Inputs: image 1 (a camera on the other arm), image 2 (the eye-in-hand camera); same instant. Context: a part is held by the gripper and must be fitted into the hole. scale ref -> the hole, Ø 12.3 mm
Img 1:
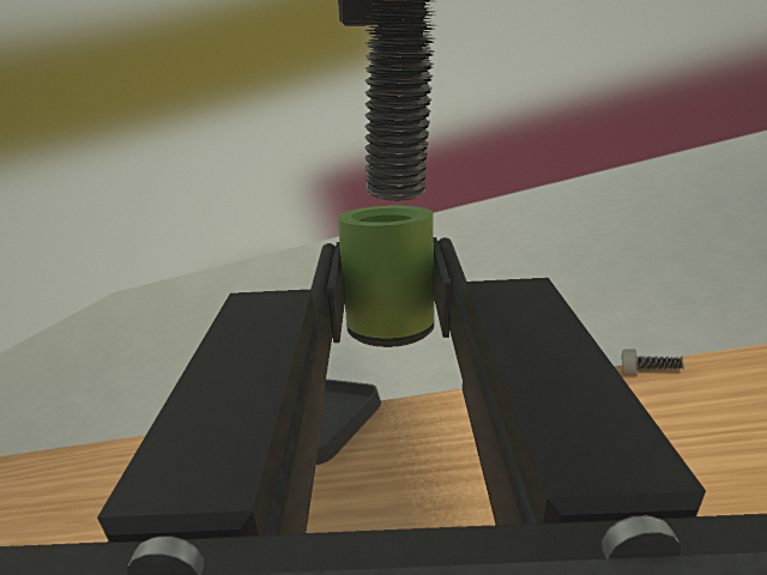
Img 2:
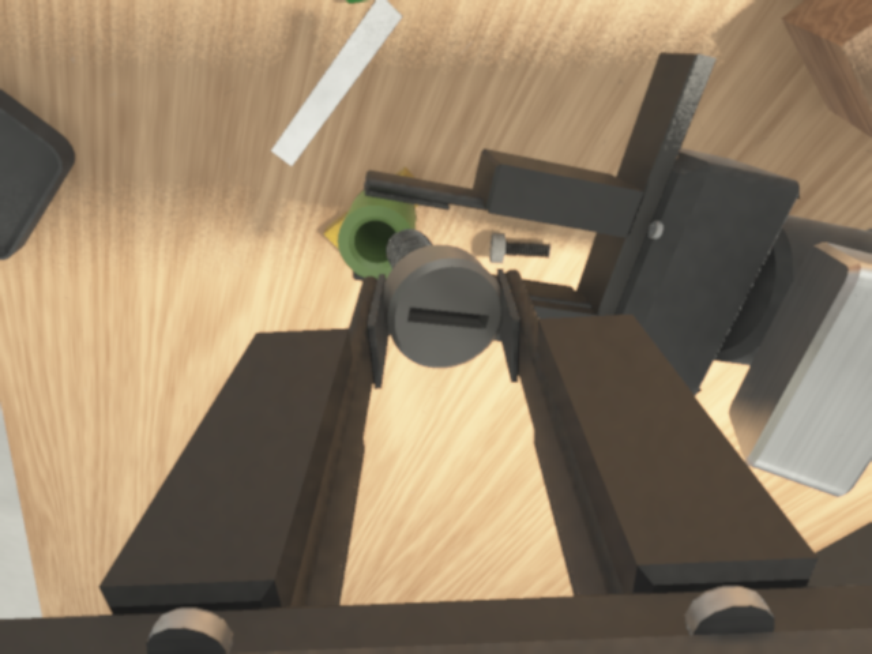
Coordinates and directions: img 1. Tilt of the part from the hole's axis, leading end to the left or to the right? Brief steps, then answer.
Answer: Leading end at [395, 190]
30 mm back along its center line: [401, 13]
If it were straight, that would be at [387, 16]
The difference has a component of 12.8 px to the right
At about 5.98 px/mm, that's 12.8 / 5.98 = 2.1 mm
Its back end leans asin(2.1 / 30) = 4° that way, so its leading end points to the left
Final answer: left
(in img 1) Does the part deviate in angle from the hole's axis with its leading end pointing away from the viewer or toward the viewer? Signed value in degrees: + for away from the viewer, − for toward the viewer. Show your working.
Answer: If it were straight, the part would be seen about 81° from end-on
It's seen about 70° from end-on
Its back end leans 81 - 70 = 11° toward the viewer, so its leading end points away from the viewer
Final answer: 11
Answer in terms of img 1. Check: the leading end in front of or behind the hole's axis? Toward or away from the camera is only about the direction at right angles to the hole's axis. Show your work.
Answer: Img 1: leading end at [395, 190], hole at [385, 214]
Img 2: leading end at [408, 250], hole at [376, 243]
Let g be the gap along the axis, d the offset away from img 1's camera, and s the offset to the right in img 1
s ≈ 2.2 mm
In img 1 it looks 4.5 mm out along the axis: 0.98 g + 0.2 d = 4.5
In img 2 it looks 8.5 mm across the axis (right is positive): -1.0 d - 0.1 s = 8.5
Solving: g = 6.4 mm, d = -8.7 mm
Final answer: in front
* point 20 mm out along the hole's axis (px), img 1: [380, 117]
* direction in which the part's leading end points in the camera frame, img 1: [-0.02, 0.85, 0.52]
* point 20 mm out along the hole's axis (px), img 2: [368, 270]
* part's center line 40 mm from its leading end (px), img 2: [444, 310]
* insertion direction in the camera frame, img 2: [-0.01, -0.45, 0.89]
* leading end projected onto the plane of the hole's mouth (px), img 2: [409, 242]
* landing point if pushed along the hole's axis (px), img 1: [396, 223]
